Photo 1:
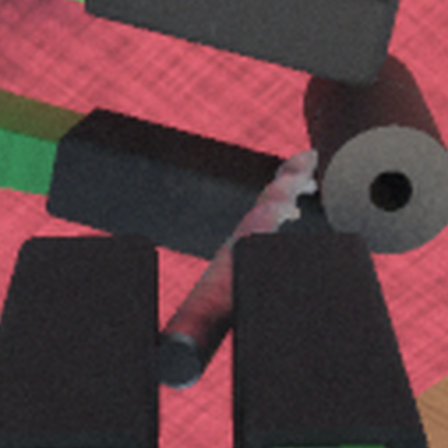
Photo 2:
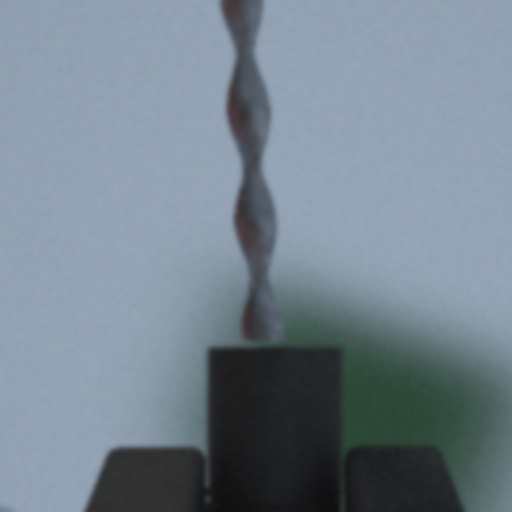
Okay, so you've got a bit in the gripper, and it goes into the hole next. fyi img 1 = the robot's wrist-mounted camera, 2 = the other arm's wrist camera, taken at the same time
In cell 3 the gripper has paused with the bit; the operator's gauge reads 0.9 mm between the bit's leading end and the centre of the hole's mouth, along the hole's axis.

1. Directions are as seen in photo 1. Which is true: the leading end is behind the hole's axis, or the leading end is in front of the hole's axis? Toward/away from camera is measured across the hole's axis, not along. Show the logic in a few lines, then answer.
Photo 1: leading end at (305, 166), hole at (390, 191)
Photo 2: leading end at (262, 338), hole at (275, 347)
Let g be the gap along the axis, d the offset away from photo 1's camera, and s the offset to the right in photo 1
s ≈ -7.4 mm
In photo 1 it looks -4.8 mm out along the axis: 0.37 g + 0.93 d + 0.06 s = -4.8
In photo 2 it looks 0.8 mm out along the axis: 1.0 g + 0.01 d + 0.01 s = 0.8
Solving: g = 0.9 mm, d = -5.1 mm
Answer: in front
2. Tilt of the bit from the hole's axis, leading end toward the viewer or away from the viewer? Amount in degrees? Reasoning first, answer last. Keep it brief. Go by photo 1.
Leading end at (305, 166)
50 mm back along its center line: (191, 338)
If it were straight, that would be at (357, 416)
The difference has a component of 107.5 px toward the viewer
At about 13.34 px/mm, that's 107.5 / 13.34 = 8.1 mm
Its back end leans asin(8.1 / 50) = 9° that way, so its leading end points away from the viewer
Answer: 9 deg away
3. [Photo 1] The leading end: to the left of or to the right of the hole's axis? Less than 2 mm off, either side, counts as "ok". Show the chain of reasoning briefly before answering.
Leading end at (305, 166), hole at (390, 191)
Gap along the axis ≈ 0.9 mm
Pushed straight in, it lands at (304, 163)
Its miss has a component of 75.6 px to the left
Scale that way ≈ 10.29 px/mm
Offset = 75.6 / 10.29 = 7.3 mm
Answer: left
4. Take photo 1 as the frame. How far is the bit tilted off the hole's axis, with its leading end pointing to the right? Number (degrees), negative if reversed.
11
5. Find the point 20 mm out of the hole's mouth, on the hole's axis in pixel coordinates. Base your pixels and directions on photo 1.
(418, 273)
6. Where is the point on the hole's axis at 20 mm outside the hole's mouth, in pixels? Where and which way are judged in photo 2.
(274, 145)
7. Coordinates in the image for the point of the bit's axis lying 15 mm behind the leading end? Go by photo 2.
(252, 174)
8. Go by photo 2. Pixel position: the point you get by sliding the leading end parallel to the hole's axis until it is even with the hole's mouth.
(262, 348)
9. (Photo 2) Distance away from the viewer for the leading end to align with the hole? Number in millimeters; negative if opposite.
8.9
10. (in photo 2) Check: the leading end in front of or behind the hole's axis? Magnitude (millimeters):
8.9 mm in front
